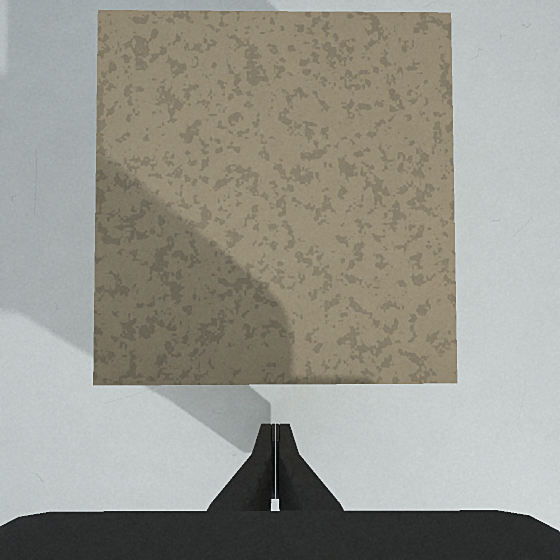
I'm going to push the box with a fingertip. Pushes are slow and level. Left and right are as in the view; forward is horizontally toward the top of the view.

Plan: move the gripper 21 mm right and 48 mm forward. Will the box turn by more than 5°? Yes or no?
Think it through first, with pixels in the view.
The push goes from (275, 449) to (328, 323).
In the view, it goes mostly up.
The center of mass is at (275, 216). Projected to the push's height, it's at (275, 227).
The push's line passes right of the center of mass.
Pushing up, right of the center of mass, turns it counterclockwise.
Answer: Yes

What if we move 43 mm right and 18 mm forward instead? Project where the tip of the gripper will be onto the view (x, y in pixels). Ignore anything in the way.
(385, 401)

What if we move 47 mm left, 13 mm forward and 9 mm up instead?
(144, 425)
